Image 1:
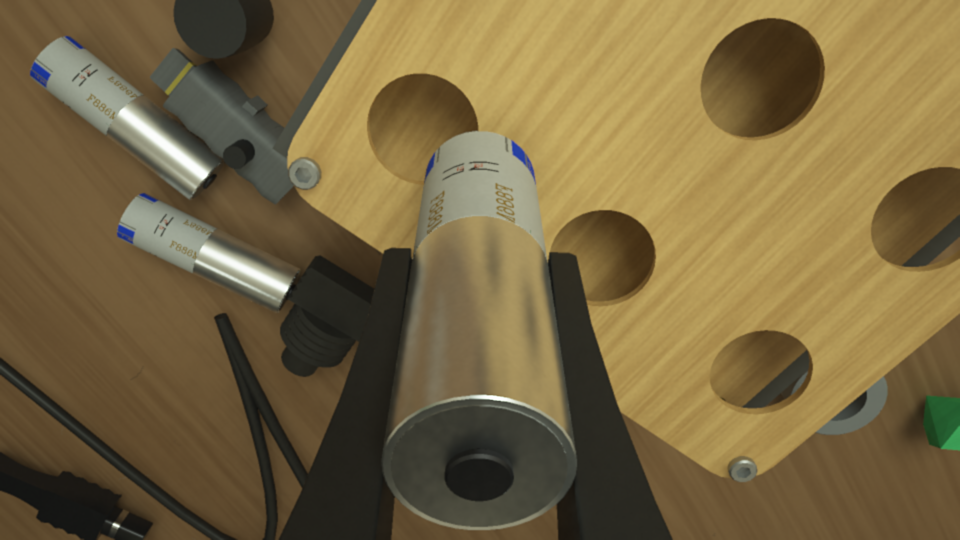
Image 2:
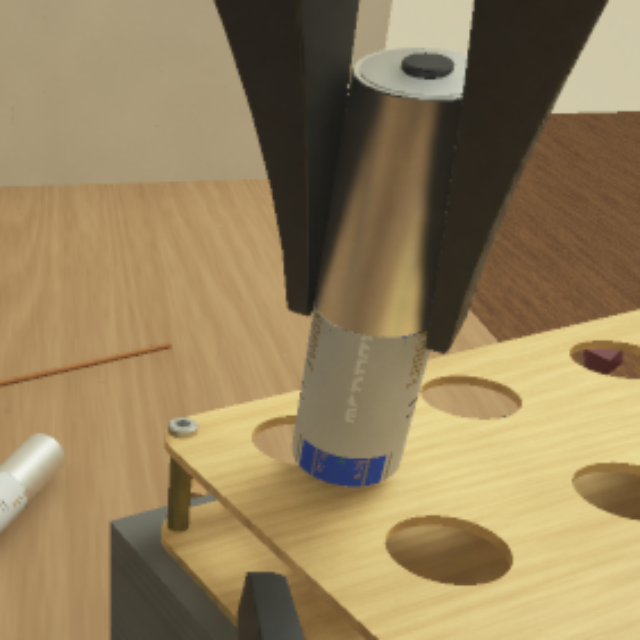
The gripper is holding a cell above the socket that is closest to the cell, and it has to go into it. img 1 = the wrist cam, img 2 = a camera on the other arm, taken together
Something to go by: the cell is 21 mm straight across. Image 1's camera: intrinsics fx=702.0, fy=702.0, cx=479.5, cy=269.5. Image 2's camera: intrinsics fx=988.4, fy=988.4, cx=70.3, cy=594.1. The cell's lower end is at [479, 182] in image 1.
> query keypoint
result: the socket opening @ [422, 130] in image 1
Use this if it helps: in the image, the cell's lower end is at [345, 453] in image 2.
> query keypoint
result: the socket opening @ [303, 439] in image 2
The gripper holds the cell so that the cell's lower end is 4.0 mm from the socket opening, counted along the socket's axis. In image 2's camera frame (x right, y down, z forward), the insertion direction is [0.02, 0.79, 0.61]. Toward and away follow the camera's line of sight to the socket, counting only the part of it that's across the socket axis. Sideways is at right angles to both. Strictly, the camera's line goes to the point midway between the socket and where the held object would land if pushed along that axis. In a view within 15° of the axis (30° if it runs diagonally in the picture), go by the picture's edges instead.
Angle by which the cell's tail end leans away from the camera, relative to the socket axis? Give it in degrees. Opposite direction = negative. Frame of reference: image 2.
-8.7
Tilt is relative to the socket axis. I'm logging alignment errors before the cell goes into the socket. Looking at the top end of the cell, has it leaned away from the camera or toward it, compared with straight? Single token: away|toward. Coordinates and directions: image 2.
toward
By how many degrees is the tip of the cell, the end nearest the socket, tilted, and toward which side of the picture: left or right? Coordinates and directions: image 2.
1.7° to the left
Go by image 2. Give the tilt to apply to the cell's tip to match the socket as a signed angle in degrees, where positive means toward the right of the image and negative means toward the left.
+1.7°
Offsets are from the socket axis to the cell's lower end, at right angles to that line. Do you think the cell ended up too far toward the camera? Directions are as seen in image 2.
Yes
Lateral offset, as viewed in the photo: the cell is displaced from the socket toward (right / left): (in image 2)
Right
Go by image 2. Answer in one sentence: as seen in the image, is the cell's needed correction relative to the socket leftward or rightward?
Its needed correction is leftward.
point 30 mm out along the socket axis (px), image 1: [394, 178]
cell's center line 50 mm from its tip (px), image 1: [479, 350]
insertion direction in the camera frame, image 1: [0.07, -0.42, 0.90]
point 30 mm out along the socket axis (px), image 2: [322, 299]
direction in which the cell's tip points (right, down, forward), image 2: [0.03, 0.69, 0.72]
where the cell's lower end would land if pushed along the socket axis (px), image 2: [342, 471]
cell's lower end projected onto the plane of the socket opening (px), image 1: [481, 176]
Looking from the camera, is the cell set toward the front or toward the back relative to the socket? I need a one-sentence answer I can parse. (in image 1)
It is set toward the back.
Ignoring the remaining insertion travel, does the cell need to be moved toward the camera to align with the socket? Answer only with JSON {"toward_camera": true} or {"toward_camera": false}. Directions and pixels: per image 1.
{"toward_camera": true}
